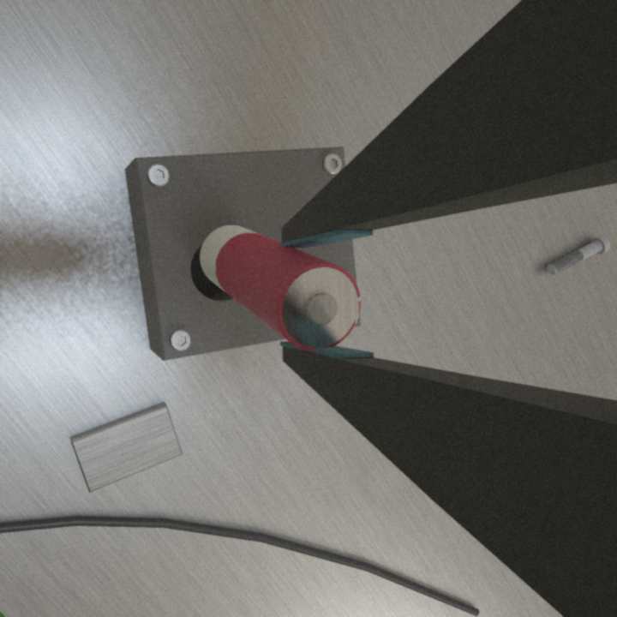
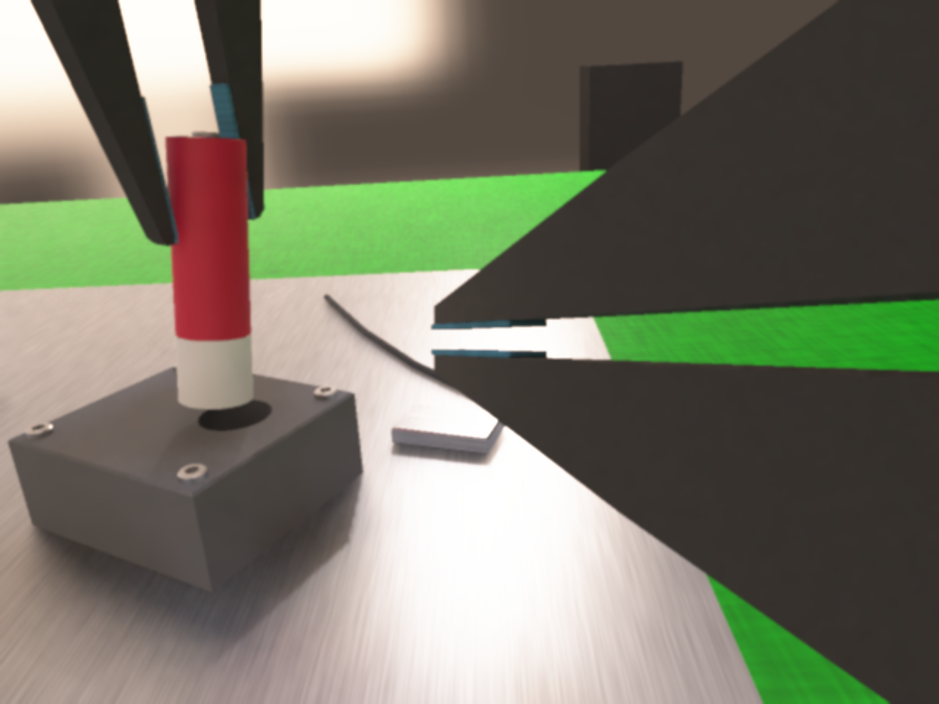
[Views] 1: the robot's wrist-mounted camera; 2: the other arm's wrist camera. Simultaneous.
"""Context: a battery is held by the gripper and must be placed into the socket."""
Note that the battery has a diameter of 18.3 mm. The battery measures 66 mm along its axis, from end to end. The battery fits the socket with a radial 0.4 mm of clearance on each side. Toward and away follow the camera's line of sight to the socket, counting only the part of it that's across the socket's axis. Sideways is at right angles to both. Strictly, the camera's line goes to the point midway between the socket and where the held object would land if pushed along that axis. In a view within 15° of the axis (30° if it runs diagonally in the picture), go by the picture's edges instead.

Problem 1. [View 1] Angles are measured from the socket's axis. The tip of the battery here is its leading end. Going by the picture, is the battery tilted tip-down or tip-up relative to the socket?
tip-up
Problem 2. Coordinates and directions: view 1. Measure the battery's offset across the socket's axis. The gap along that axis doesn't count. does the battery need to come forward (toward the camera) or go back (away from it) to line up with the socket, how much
forward, 0.9 mm
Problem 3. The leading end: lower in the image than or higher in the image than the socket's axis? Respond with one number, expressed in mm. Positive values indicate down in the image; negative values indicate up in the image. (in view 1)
-4.1
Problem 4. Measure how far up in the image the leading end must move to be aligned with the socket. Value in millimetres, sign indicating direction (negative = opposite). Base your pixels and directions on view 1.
-4.1
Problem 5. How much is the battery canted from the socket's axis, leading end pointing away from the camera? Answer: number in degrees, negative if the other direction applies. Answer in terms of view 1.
-1
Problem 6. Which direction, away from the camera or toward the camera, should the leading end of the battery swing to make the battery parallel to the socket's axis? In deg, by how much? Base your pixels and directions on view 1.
away, 1°
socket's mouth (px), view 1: (221, 269)
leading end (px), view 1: (230, 256)
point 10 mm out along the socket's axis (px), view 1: (231, 270)
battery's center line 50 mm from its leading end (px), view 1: (293, 292)
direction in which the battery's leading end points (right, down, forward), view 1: [-0.39, -0.23, 0.89]
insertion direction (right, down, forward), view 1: [-0.39, -0.08, 0.92]
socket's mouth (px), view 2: (235, 414)
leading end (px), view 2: (216, 399)
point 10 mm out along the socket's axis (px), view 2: (229, 379)
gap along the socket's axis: 5.7 mm
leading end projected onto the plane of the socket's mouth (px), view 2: (220, 419)
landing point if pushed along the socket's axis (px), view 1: (225, 256)
